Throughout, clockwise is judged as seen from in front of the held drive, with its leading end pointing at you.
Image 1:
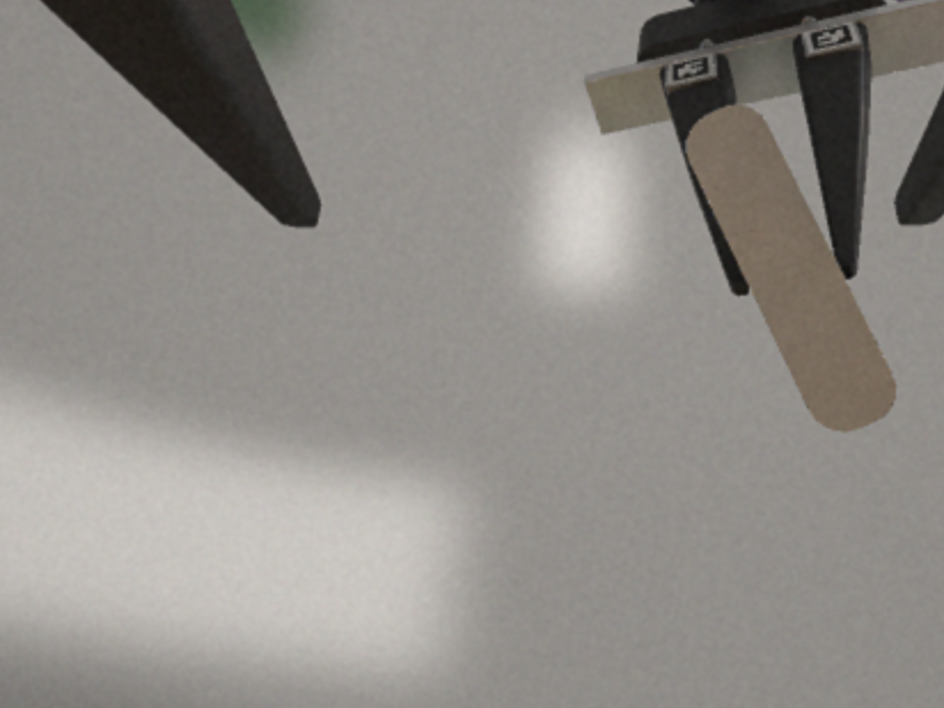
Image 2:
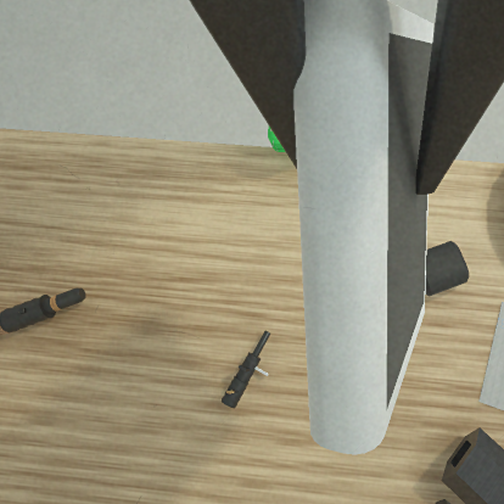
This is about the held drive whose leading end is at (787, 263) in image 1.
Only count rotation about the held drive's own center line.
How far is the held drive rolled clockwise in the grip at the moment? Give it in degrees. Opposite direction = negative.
-16

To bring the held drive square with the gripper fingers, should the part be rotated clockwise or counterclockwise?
Clockwise
